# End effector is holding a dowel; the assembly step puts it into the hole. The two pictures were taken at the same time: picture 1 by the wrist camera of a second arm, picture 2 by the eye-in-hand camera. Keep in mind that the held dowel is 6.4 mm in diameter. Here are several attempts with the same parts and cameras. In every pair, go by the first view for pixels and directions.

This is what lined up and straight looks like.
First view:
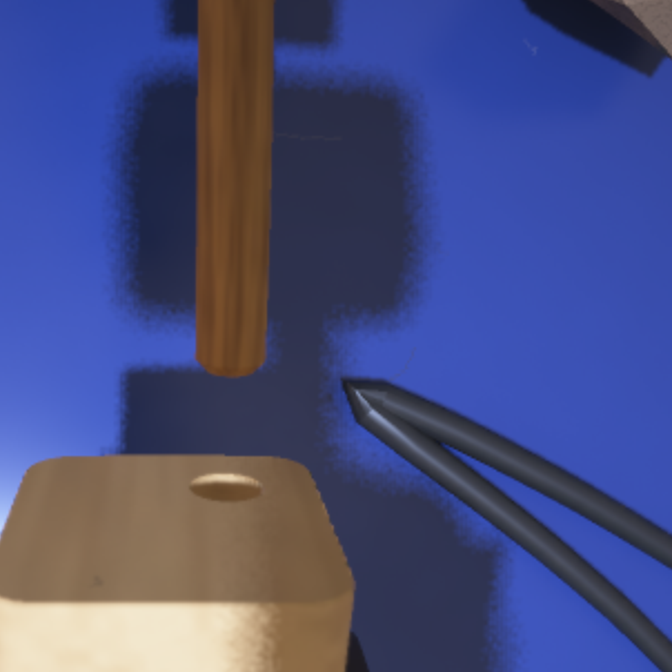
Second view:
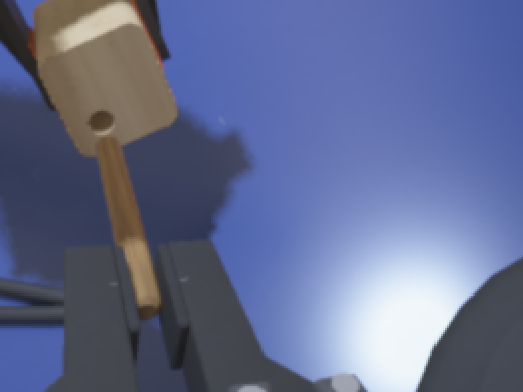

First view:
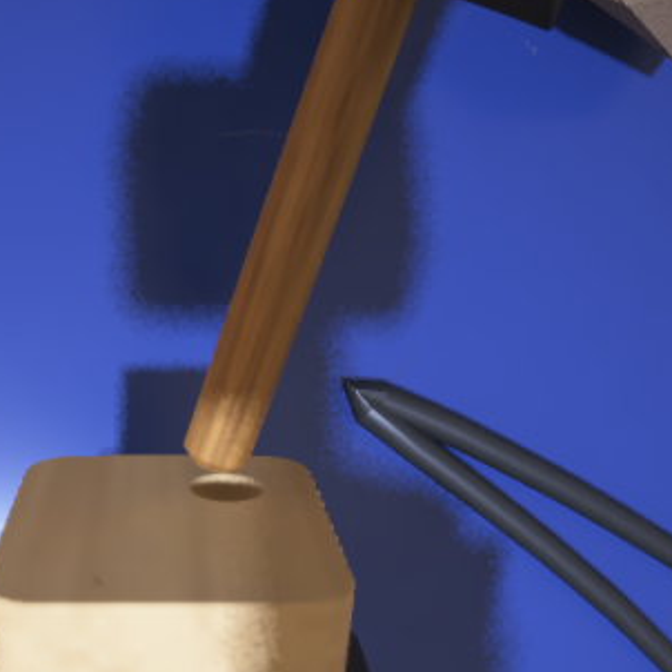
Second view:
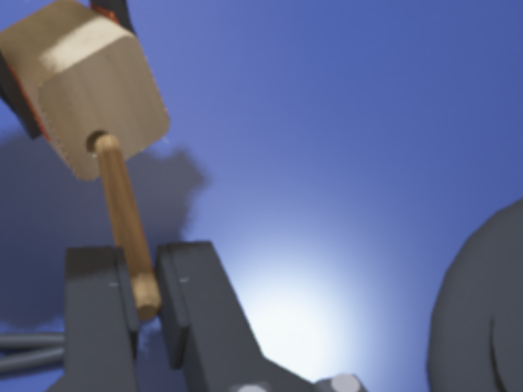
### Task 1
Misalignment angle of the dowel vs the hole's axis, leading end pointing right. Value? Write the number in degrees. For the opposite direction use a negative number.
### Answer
-17

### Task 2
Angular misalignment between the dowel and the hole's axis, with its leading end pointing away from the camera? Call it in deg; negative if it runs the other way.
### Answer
1
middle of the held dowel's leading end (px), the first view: [212, 463]

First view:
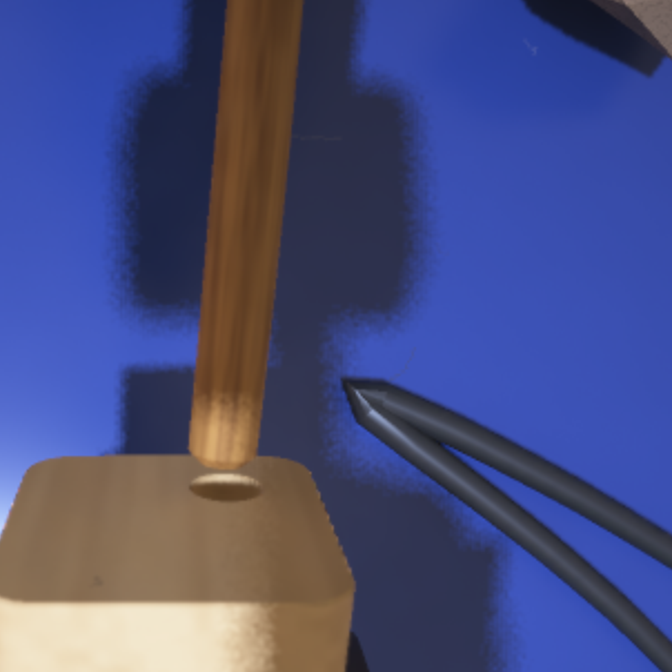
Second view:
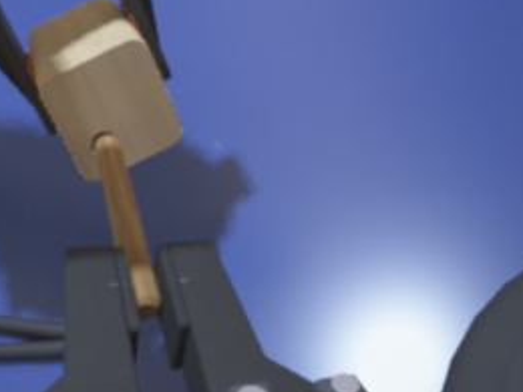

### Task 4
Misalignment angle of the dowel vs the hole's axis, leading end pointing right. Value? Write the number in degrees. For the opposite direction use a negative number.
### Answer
-4

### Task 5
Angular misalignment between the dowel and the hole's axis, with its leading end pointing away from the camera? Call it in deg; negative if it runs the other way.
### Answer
-2
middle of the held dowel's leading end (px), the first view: [221, 462]
